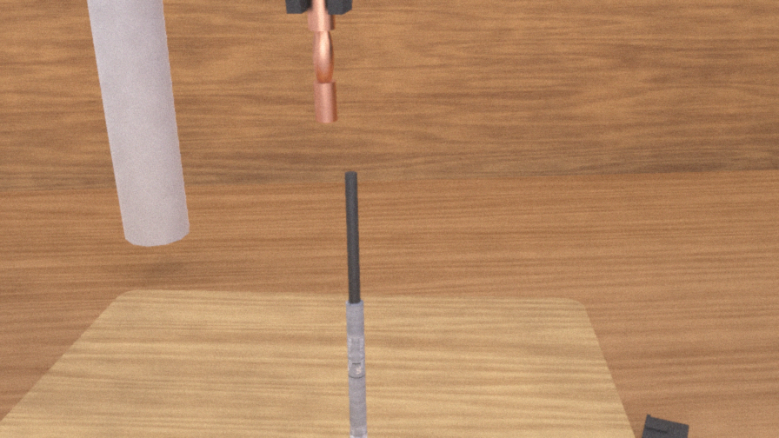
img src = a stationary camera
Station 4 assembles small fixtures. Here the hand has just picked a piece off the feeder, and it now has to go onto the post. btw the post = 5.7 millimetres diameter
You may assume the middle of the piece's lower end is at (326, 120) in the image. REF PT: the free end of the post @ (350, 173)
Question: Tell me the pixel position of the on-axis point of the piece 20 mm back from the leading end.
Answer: (324, 75)
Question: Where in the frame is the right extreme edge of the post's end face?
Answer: (357, 172)
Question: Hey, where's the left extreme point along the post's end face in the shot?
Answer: (344, 173)
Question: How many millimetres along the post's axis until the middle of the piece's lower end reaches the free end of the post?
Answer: 22.8 mm
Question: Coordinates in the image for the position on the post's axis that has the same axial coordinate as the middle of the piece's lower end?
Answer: (349, 122)
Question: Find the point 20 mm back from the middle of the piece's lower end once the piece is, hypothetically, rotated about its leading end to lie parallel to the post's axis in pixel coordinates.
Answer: (324, 74)
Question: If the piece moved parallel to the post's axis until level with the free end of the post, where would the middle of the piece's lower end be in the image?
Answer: (328, 169)
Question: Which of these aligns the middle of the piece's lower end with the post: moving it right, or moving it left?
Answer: Right
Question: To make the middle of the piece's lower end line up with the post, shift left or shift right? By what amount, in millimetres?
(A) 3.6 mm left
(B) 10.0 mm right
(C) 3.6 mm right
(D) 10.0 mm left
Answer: B
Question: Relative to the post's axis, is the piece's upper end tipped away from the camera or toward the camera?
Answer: Toward
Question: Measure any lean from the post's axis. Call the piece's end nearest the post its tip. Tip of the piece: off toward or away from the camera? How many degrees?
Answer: Away, 4°
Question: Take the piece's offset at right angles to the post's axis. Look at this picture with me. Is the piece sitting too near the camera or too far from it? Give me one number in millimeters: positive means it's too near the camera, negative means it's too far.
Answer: -6.4 mm
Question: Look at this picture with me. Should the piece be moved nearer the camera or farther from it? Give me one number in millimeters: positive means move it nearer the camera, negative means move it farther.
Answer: +6.4 mm
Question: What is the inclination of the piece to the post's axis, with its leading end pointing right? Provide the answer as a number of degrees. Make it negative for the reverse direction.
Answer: 1
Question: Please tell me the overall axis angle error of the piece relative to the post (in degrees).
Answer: 4
